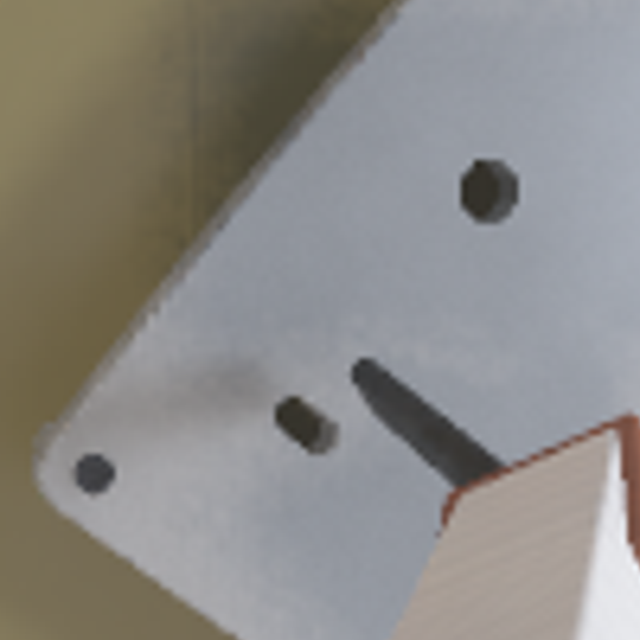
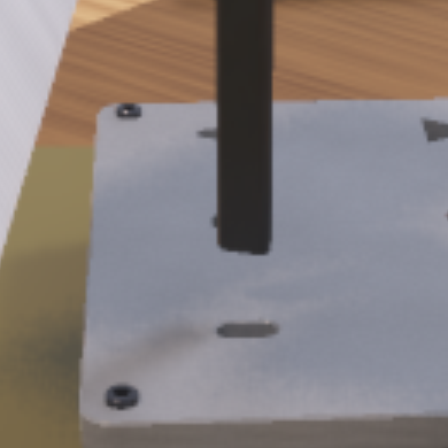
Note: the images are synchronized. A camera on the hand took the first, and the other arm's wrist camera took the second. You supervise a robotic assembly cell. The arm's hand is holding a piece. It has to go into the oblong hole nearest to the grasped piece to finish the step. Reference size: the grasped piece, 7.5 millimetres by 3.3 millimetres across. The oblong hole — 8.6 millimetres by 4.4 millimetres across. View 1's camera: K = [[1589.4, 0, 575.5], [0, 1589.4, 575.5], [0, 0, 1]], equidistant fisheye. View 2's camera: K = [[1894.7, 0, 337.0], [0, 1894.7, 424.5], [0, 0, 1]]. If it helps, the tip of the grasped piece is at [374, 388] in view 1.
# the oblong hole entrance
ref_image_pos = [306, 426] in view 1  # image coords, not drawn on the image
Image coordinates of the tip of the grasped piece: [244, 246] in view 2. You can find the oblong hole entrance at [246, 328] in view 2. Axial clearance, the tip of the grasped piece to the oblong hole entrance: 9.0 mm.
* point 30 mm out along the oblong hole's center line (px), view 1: [410, 475]
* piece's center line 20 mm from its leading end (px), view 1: [433, 438]
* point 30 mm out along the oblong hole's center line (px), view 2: [245, 123]
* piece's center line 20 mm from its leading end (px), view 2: [244, 119]
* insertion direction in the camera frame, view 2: [-0.02, 0.86, 0.52]
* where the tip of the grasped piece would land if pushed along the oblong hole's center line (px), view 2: [245, 304]
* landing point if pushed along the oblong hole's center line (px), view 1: [345, 377]
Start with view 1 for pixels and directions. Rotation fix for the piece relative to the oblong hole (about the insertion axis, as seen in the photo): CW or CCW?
CCW
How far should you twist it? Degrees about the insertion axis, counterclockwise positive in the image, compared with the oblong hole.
+17.0
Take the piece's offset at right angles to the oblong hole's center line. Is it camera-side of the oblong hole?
No.
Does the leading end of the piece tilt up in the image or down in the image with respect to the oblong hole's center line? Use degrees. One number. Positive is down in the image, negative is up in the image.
-7.5
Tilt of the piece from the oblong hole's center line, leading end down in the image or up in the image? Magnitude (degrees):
7.5° up
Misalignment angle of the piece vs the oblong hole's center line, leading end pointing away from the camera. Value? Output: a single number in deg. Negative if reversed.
2.0
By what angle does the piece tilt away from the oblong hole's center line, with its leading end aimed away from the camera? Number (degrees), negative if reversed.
2.0
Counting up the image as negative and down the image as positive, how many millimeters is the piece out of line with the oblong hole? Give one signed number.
-6.8 mm
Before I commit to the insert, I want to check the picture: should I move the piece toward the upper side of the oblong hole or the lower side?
Move it toward the lower side in the picture.
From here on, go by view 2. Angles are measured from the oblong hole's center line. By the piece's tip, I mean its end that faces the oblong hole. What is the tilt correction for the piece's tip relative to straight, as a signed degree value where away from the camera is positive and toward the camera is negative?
-7.7°
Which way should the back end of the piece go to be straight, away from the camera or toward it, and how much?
Away from the camera, 7.7 degrees.
